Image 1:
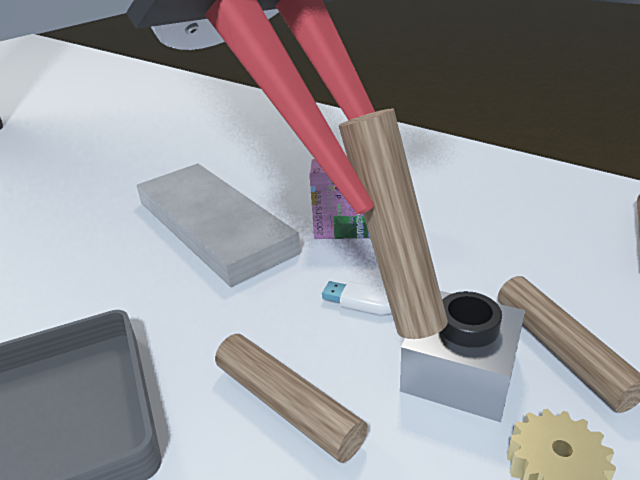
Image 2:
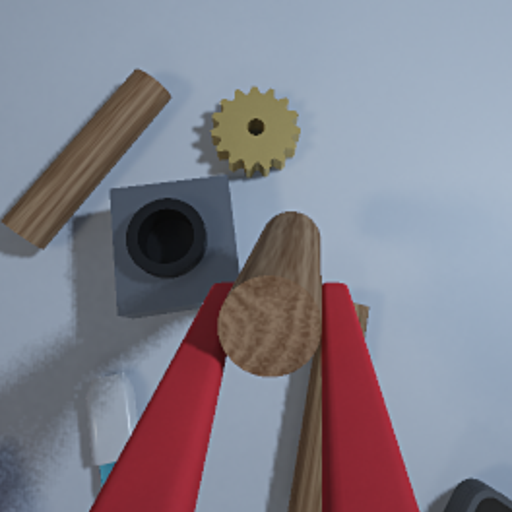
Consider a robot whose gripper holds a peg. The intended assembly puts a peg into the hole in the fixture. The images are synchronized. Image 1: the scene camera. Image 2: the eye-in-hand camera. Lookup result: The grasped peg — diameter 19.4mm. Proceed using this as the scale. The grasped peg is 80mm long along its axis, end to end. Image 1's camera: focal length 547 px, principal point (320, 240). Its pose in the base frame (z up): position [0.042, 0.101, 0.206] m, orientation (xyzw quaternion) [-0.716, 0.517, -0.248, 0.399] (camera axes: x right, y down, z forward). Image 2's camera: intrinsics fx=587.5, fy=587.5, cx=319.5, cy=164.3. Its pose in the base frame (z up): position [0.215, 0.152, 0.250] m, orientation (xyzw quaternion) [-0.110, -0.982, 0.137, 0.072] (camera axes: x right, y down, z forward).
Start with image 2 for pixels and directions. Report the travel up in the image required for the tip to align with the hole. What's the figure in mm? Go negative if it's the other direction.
+4.7
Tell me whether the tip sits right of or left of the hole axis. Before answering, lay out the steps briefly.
Tip at (291, 241), hole at (166, 235)
Gap along the axis ≈ 23.0 mm
Pushed straight in, it lands at (286, 251)
Its miss has a component of 121.5 px right
Scale that way ≈ 2.83 px/mm
Offset = 121.5 / 2.83 = 42.9 mm
Answer: right
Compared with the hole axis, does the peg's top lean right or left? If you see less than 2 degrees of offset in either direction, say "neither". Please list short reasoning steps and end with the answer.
Tip at (291, 241)
50 mm back along its center line: (280, 282)
If it were straight, that would be at (304, 207)
The difference has a component of 21.9 px left
At about 4.17 px/mm, that's 21.9 / 4.17 = 5.3 mm
Its top leans asin(5.3 / 50) = 6° that way, so its tip points right
Answer: left
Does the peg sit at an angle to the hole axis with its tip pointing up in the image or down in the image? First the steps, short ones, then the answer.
Tip at (291, 241)
50 mm back along its center line: (280, 282)
If it were straight, that would be at (304, 207)
The difference has a component of 73.2 px down in the image
At about 4.16 px/mm, that's 73.2 / 4.16 = 17.6 mm
Its top leans asin(17.6 / 50) = 21° that way, so its tip points up in the image
Answer: up
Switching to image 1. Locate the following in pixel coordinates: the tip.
(421, 325)
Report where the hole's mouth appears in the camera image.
(470, 310)
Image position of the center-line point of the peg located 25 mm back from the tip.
(405, 265)
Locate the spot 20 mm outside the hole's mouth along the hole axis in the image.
(474, 275)
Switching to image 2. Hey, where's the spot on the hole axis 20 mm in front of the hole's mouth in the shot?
(157, 225)
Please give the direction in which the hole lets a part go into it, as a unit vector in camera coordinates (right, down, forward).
[-0.11, 0.28, 0.95]
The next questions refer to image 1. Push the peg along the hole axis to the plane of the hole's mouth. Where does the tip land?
(419, 368)
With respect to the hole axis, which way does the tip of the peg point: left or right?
right
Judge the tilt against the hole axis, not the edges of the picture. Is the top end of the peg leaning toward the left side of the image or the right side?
Left side
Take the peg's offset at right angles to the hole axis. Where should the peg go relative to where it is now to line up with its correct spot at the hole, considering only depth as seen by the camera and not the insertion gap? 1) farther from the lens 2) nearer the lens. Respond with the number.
1
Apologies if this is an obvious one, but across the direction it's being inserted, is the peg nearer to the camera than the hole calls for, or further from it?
nearer
